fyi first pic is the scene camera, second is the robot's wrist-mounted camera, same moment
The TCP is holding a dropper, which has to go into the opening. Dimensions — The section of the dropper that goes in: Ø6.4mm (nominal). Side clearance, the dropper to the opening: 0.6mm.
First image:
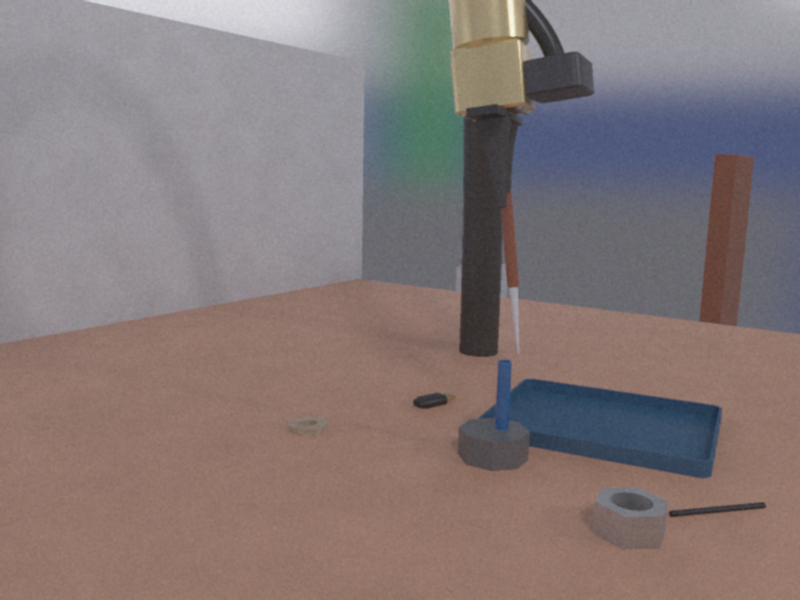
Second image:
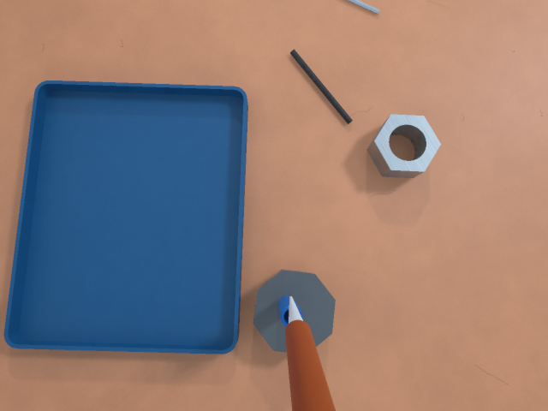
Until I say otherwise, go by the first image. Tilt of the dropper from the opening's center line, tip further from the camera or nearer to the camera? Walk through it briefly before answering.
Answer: If it were straight, the dropper would be seen about 76° from end-on
It's seen about 79° from end-on
Its rear end leans 79 - 76 = 3° further from the camera, so its tip points nearer to the camera
Answer: nearer
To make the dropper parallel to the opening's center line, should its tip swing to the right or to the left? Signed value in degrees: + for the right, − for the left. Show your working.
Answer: Tip at [518, 354]
50 mm back along its center line: [513, 286]
If it were straight, that would be at [522, 286]
The difference has a component of 8.8 px to the left
At about 1.4 px/mm, that's 8.8 / 1.4 = 6.3 mm
Its rear end leans asin(6.3 / 50) = 7° that way, so its tip points to the right
Answer: -7
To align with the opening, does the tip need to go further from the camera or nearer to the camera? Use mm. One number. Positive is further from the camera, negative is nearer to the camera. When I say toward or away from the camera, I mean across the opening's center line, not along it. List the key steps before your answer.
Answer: Tip at [518, 354], opening at [504, 361]
Gap along the axis ≈ 6.4 mm
Pushed straight in, it lands at [518, 362]
Its miss has a component of 0.6 px nearer to the camera
Scale that way ≈ 0.34 px/mm
Offset = 0.6 / 0.34 = 1.8 mm
Answer: 1.8
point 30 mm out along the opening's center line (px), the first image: [506, 321]
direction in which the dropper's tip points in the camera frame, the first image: [0.10, 0.99, 0.11]
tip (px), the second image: [290, 297]
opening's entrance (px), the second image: [291, 316]
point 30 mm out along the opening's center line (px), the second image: [296, 328]
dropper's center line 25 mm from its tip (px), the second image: [293, 312]
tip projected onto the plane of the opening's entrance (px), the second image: [290, 296]
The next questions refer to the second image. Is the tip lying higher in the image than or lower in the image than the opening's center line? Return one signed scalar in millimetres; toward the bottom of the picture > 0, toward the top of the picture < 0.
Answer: -9.7
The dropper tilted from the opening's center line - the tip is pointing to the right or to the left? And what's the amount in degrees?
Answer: 0°
